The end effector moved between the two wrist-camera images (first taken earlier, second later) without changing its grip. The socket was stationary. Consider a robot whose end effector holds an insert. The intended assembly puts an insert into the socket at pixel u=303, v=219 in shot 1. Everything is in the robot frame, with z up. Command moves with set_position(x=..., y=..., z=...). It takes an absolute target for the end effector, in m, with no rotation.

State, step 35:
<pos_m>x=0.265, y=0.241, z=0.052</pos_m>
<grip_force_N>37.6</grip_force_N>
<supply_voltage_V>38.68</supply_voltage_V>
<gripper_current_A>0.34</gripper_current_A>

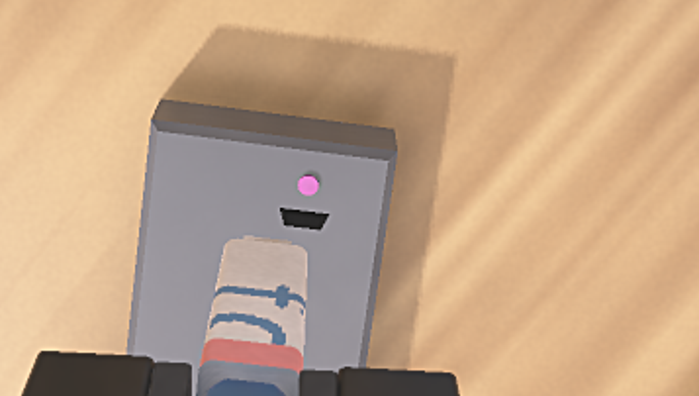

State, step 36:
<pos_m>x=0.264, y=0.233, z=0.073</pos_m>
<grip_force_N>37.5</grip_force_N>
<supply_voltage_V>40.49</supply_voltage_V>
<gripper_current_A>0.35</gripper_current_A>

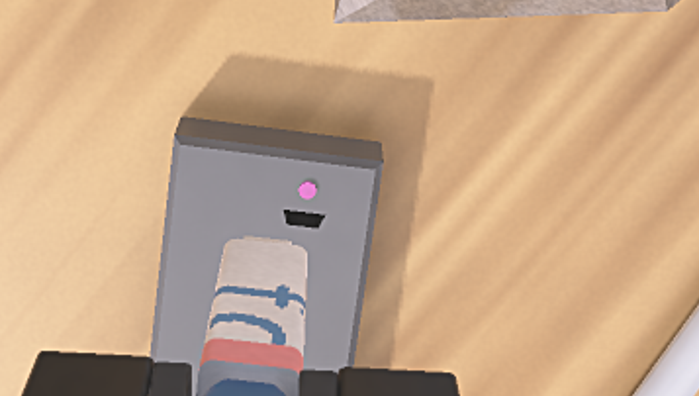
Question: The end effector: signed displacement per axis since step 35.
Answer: x=-0.001, y=-0.008, z=0.021

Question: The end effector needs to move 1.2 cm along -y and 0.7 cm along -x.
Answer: set_position(x=0.257, y=0.221, z=0.073)
